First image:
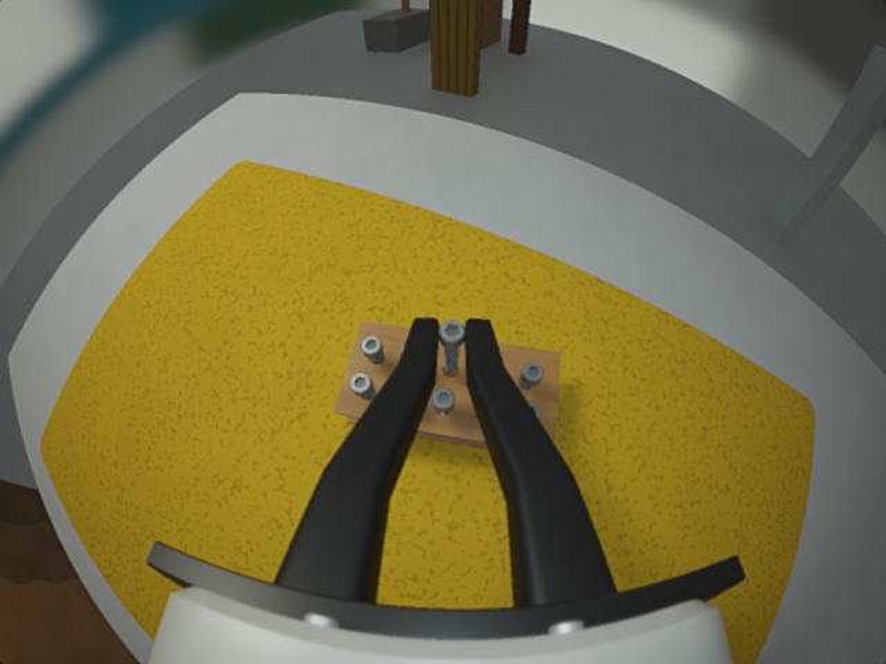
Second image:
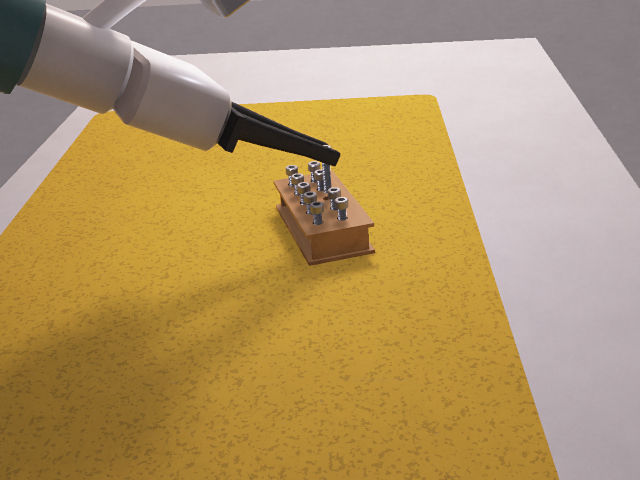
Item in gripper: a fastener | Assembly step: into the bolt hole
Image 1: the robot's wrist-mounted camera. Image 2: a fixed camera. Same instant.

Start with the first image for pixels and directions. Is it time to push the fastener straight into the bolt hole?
Yes. It's lined up and straight, so guide it straight in.

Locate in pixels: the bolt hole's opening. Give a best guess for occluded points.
[450, 370]

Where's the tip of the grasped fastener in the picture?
[451, 366]

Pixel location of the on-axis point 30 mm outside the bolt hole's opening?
[451, 342]

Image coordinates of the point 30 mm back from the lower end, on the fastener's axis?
[451, 336]

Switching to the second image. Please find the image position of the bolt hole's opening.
[328, 198]

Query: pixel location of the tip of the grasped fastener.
[327, 192]

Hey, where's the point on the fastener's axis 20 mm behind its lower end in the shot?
[326, 166]

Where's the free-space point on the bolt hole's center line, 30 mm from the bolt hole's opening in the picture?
[325, 159]

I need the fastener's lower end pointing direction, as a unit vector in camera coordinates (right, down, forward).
[0.06, 0.88, 0.47]

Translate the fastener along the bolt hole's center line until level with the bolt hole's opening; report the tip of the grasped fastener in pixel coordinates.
[328, 198]

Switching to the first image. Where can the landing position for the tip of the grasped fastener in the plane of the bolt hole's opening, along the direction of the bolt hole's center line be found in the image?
[451, 370]
